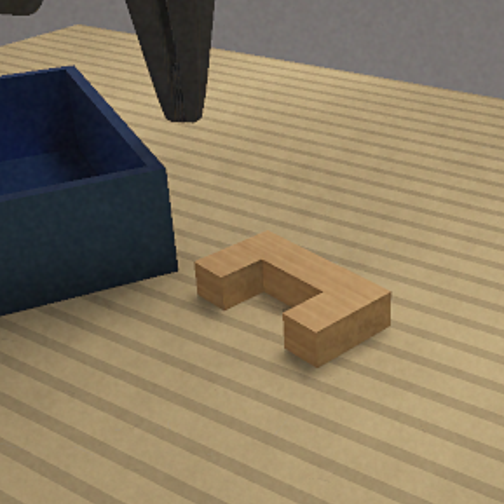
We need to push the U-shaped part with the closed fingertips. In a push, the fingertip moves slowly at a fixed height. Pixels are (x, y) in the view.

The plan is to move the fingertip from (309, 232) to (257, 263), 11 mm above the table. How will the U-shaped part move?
It slides, and turns counterclockwise by about 20° (seen from above).
